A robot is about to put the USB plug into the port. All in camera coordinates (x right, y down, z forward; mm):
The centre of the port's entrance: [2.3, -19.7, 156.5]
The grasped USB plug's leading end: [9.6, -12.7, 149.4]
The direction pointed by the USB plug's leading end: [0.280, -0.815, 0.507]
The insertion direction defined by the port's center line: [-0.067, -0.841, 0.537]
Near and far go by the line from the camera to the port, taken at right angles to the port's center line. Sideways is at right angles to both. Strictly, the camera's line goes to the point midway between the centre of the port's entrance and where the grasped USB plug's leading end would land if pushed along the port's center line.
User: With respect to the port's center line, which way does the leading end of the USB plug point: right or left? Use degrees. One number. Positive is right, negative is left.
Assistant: 20.1
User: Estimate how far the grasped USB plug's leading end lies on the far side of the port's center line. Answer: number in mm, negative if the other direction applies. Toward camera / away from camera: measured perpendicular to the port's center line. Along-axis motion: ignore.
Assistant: -1.5
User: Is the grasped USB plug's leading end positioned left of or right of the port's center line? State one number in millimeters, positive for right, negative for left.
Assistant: 6.8
